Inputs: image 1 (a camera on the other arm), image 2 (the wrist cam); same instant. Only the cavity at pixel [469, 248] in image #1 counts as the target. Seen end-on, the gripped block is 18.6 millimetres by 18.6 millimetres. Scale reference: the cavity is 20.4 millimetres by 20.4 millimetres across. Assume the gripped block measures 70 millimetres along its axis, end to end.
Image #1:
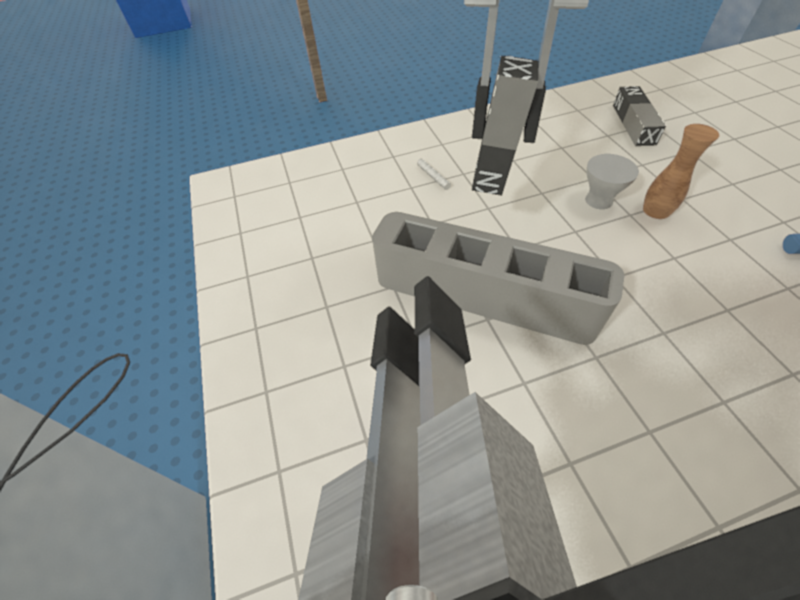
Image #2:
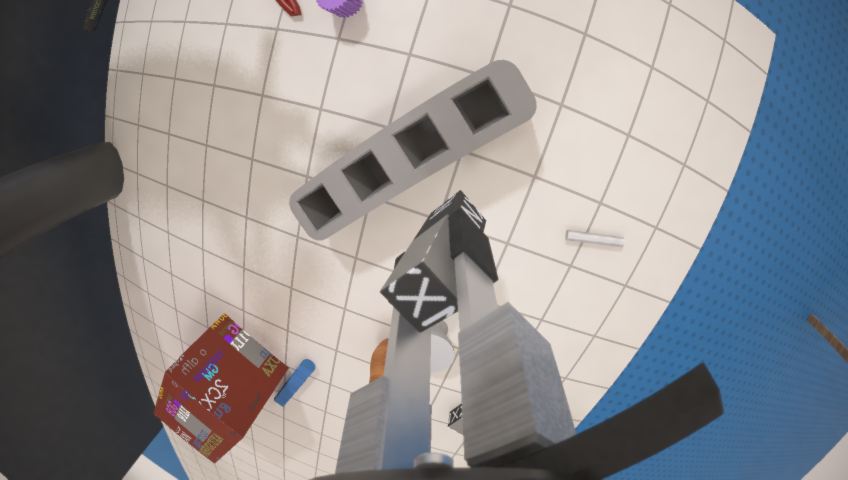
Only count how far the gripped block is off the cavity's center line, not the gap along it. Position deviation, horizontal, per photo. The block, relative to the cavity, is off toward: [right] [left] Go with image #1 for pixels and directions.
Right
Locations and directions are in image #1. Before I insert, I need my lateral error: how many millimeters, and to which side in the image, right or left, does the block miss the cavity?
5.9 mm, right
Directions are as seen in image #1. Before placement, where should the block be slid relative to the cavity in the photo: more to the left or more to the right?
It should be slid more to the left.
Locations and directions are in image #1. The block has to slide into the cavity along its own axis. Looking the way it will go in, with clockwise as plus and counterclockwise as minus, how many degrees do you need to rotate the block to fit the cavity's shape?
+10°
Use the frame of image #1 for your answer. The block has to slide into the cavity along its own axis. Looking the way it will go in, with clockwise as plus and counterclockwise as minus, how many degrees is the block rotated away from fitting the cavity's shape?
-10°
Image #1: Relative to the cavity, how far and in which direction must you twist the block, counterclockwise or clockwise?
Twist it 10° clockwise.
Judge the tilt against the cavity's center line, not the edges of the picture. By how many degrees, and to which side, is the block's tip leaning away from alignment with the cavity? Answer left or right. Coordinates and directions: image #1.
6 degrees, left
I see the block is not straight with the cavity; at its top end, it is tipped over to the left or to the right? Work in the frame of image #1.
It is tipped to the right.
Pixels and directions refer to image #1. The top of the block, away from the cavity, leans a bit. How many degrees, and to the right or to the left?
6° to the right
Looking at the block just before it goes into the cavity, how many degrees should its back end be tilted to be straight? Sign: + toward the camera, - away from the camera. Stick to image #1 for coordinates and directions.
-2°
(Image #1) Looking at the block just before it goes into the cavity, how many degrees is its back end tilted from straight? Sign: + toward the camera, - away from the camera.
+2°
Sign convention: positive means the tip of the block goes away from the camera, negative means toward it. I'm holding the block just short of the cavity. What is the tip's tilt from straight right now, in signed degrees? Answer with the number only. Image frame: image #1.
2
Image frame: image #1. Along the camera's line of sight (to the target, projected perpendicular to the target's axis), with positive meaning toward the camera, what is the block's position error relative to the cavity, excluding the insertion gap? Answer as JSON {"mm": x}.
{"mm": -37.3}
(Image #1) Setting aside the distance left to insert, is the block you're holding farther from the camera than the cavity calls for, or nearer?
Farther
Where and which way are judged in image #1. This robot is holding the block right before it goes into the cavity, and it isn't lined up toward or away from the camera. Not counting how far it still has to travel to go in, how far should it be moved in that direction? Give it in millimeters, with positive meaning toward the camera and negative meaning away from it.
+37.3 mm
